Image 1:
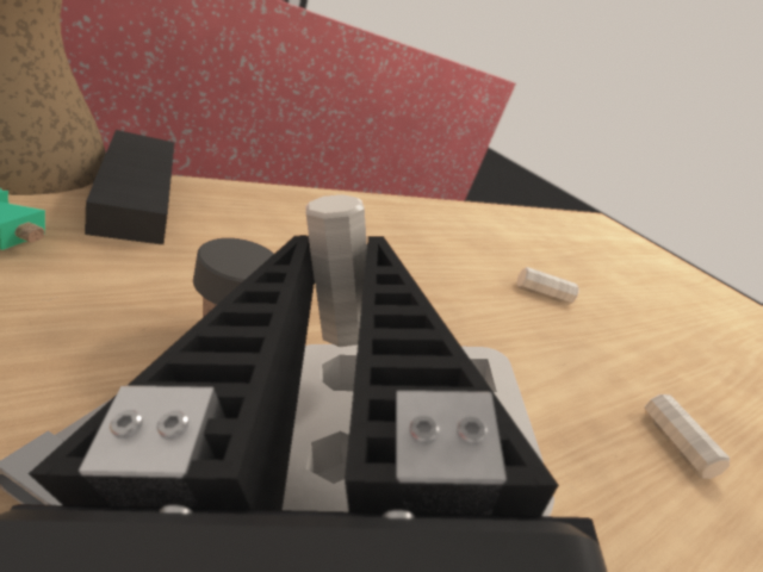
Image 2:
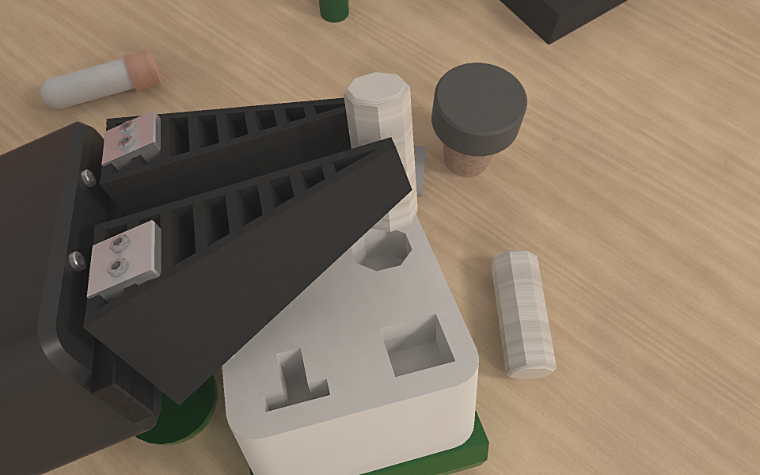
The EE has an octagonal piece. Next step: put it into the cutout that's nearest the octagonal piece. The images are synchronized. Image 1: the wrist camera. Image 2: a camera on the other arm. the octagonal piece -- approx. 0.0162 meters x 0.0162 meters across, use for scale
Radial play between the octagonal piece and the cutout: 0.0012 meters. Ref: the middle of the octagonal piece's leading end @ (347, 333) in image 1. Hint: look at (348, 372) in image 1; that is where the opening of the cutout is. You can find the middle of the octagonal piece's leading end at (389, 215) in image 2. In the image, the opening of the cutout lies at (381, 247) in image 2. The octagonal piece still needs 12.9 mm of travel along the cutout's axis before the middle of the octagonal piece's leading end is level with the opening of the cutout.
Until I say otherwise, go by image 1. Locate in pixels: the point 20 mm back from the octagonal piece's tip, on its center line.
(341, 280)

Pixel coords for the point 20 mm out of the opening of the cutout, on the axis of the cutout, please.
(346, 321)

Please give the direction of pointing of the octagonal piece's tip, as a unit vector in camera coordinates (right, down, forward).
[0.05, 0.87, 0.49]

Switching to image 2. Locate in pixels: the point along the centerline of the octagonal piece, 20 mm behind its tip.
(384, 163)

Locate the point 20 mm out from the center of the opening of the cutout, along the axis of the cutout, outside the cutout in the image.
(376, 201)

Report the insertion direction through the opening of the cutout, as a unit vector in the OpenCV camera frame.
[0.07, 0.70, 0.71]

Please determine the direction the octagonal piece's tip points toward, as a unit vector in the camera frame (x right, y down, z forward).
[0.09, 0.74, 0.67]

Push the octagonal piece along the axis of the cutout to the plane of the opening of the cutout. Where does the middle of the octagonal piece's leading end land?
(392, 244)

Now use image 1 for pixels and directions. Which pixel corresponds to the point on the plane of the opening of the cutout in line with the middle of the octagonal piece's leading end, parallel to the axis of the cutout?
(348, 364)

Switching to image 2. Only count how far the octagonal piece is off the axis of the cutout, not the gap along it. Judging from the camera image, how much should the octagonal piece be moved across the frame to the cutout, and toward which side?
4 mm toward the left

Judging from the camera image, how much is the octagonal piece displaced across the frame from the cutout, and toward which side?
4 mm toward the right

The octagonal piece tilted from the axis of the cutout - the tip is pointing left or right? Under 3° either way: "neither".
neither

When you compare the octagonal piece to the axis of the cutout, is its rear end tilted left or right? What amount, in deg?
1° left

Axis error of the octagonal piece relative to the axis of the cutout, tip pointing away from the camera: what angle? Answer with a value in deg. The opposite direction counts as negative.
-3

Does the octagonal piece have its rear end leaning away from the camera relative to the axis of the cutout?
yes

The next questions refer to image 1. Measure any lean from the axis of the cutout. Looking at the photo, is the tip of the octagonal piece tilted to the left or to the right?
To the right.

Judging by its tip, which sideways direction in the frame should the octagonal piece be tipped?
Left
